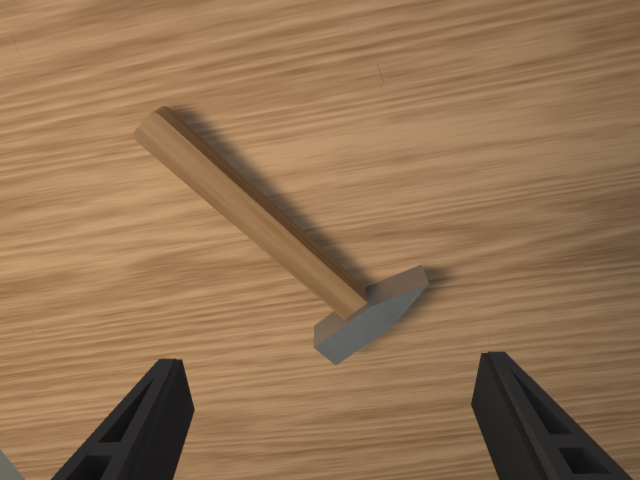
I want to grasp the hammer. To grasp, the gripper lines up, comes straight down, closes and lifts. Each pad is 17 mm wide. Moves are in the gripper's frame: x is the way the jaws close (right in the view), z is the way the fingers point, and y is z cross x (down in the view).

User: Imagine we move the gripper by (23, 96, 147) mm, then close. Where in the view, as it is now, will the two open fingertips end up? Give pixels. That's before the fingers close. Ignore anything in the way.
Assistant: (311, 314) and (417, 311)

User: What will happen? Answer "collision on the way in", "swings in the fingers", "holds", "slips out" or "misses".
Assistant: holds

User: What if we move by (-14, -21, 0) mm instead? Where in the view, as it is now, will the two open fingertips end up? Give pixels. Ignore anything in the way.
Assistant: (110, 318) and (425, 311)

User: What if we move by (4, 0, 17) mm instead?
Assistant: (220, 337) and (470, 331)

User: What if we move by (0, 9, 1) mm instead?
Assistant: (196, 406) and (469, 401)

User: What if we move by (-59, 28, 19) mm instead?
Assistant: (36, 404) and (254, 400)

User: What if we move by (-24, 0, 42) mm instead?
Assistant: (151, 287) and (360, 282)

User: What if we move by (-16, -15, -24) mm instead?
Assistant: (48, 433) and (438, 426)

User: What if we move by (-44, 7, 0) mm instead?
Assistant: (19, 407) and (292, 402)
